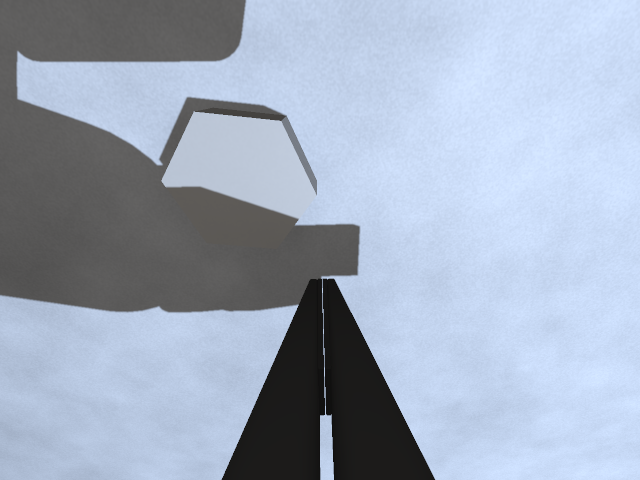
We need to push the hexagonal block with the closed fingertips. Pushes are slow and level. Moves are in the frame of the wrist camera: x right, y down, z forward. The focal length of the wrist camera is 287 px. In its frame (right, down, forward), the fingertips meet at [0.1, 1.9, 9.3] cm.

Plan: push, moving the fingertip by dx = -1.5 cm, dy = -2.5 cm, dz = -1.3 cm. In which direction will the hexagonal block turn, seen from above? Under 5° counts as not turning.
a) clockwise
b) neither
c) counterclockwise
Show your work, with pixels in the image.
The push goes from [322, 299] to [270, 221].
In the image, it goes mostly up.
The center of mass is at [245, 180].
The push's line passes through the center of mass.
Pushing up, through the center of mass, slides it with almost no turn.
Answer: b
